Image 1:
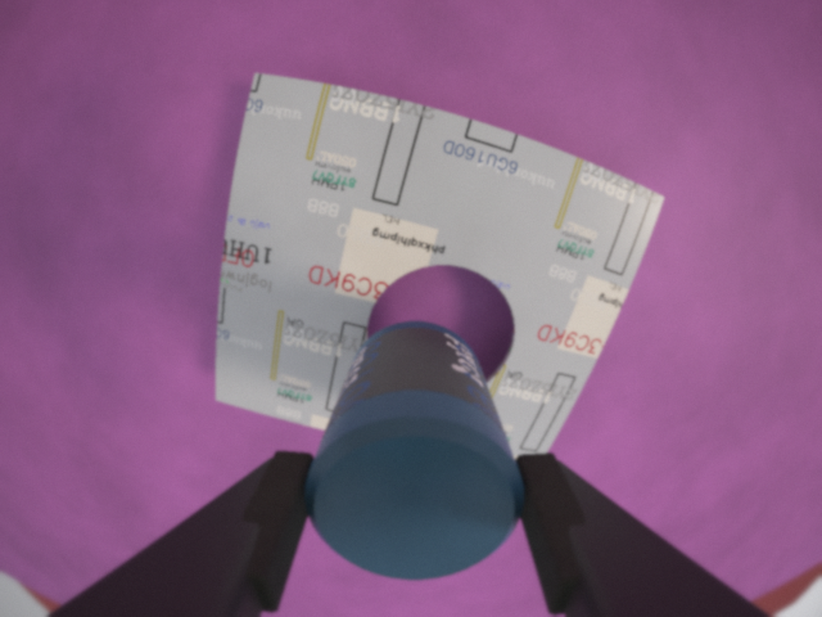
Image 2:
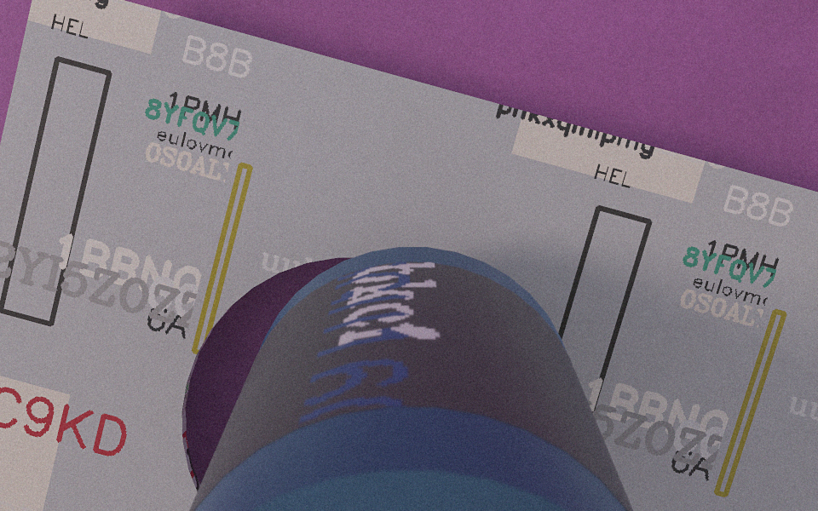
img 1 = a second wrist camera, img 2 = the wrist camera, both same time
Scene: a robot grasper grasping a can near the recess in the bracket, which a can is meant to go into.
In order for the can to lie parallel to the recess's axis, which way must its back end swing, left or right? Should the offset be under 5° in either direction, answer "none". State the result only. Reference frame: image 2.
none
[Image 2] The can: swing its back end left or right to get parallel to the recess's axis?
left
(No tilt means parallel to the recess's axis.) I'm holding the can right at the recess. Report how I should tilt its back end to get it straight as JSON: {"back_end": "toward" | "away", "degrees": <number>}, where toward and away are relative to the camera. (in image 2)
{"back_end": "toward", "degrees": 8}
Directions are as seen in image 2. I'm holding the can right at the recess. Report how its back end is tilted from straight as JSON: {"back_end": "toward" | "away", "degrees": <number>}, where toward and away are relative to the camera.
{"back_end": "away", "degrees": 8}
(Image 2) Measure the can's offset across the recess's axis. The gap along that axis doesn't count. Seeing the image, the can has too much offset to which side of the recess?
The right
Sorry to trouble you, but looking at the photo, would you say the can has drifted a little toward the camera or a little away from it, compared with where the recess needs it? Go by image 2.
toward
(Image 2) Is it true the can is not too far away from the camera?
Yes
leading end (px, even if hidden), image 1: (415, 381)
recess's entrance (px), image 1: (441, 337)
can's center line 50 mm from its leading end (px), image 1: (414, 506)
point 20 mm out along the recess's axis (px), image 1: (446, 373)
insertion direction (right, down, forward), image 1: [0.00, -0.41, 0.91]
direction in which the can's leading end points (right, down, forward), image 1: [0.01, -0.27, 0.96]
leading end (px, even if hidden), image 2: (412, 394)
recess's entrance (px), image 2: (353, 428)
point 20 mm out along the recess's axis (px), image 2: (339, 484)
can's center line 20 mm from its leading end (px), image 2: (412, 481)
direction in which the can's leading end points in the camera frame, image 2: [0.01, -0.27, 0.96]
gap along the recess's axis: 12 mm
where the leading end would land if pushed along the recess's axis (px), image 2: (413, 369)
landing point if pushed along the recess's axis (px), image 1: (415, 360)
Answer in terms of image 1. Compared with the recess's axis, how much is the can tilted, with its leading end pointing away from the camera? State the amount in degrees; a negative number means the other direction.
9
